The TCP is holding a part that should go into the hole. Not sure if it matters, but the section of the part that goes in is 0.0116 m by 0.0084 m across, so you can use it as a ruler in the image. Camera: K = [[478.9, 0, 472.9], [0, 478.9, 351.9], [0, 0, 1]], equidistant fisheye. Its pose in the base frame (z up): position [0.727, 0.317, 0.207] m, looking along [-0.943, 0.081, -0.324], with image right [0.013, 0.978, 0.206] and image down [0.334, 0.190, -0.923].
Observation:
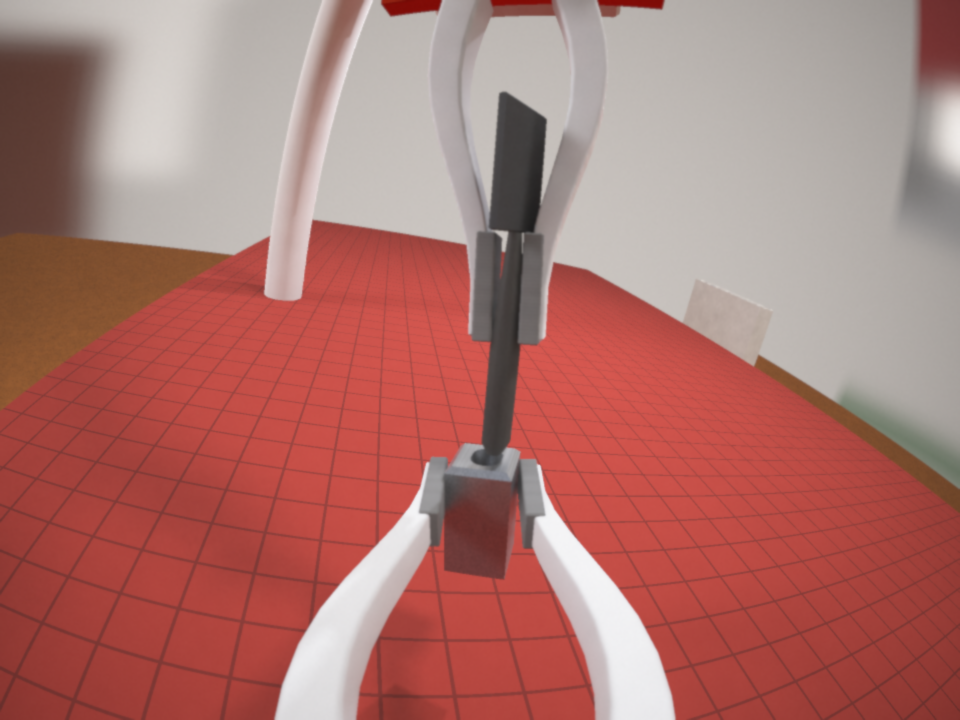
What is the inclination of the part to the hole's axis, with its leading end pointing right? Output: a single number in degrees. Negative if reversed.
-3
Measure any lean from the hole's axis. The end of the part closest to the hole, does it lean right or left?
It leans left.
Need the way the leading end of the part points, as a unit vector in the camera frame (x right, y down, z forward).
[-0.08, 0.97, 0.25]
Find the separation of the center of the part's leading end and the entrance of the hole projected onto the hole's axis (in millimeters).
2.2
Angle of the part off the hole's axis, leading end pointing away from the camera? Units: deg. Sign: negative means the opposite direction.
+1
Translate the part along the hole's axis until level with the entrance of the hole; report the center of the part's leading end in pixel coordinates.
[494, 457]
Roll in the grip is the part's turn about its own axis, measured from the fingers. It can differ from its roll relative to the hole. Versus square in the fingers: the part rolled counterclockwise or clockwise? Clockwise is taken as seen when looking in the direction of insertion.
clockwise
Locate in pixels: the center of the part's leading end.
[494, 451]
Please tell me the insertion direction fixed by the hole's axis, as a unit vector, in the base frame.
[0.11, 0.18, -0.98]
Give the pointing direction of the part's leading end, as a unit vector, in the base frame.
[0.09, 0.13, -0.99]
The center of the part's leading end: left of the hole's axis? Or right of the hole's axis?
right
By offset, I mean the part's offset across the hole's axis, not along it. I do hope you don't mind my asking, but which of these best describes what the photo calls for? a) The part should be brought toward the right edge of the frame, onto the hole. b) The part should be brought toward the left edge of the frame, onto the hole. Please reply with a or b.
b
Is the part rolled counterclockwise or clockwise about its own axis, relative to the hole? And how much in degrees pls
18° clockwise
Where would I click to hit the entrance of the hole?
[487, 457]
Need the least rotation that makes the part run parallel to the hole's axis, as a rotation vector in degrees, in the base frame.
[3, -1, 0]
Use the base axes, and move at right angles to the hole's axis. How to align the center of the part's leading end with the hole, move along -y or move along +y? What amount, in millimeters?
2.5 mm -y
